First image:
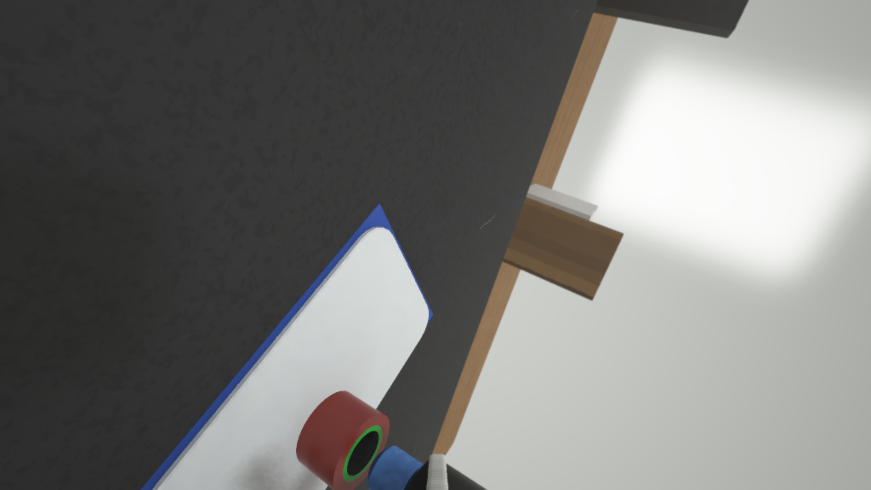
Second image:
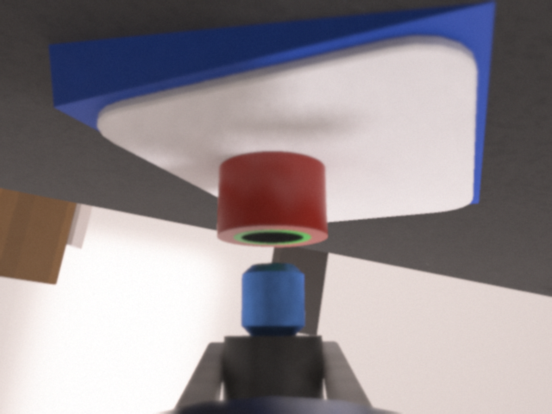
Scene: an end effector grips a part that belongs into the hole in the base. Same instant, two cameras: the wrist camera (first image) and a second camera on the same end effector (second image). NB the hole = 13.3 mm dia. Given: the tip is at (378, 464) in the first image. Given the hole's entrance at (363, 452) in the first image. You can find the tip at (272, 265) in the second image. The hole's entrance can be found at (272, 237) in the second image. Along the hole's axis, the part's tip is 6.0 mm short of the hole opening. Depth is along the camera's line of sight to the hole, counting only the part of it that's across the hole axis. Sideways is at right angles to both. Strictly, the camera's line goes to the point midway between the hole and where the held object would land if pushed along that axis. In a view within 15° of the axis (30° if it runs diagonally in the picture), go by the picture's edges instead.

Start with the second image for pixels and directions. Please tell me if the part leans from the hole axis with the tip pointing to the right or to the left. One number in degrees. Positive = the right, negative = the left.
0
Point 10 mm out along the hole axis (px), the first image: (390, 472)
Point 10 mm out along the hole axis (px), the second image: (272, 285)
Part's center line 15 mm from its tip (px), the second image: (273, 340)
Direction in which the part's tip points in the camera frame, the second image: [-0.01, -0.97, 0.26]
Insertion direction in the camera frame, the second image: [0.00, -0.97, 0.26]
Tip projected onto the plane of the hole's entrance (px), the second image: (272, 237)
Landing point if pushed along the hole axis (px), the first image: (363, 453)
